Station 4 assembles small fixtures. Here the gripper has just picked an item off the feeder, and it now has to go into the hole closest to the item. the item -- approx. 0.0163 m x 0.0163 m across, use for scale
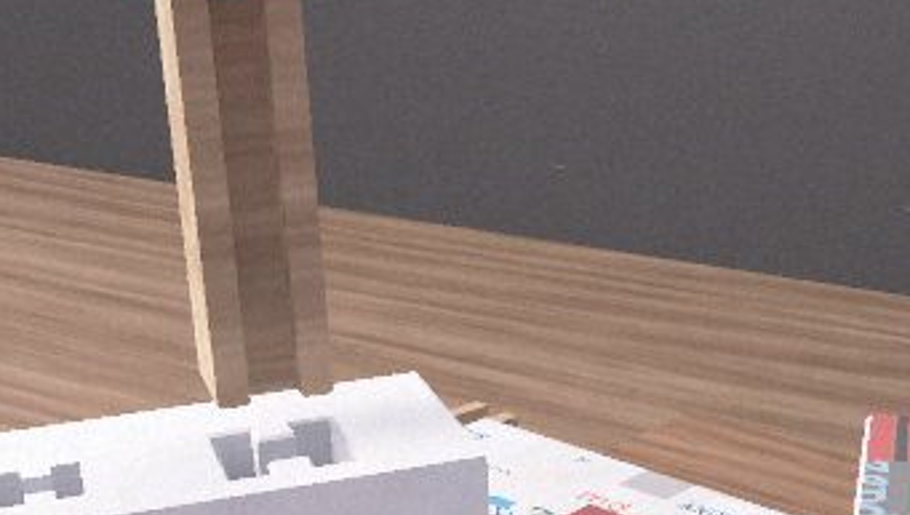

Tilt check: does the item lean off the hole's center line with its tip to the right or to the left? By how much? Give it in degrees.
0.0°
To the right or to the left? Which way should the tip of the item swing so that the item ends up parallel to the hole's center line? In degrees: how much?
0.0°
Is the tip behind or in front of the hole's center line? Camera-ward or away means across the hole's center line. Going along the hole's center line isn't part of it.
Behind
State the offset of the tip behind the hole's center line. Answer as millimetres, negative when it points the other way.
5.6
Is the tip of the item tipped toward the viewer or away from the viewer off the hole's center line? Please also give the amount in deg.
0.0°
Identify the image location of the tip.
(265, 384)
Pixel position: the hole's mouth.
(281, 446)
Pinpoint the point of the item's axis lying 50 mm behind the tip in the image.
(228, 23)
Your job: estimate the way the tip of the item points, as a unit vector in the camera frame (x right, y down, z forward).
[0.04, 0.91, 0.41]
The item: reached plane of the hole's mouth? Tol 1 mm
No
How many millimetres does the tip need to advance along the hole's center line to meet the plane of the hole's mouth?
7.5 mm
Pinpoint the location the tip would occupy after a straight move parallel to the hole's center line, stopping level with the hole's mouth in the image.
(270, 433)
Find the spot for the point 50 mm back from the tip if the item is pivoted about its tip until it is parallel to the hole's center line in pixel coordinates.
(228, 23)
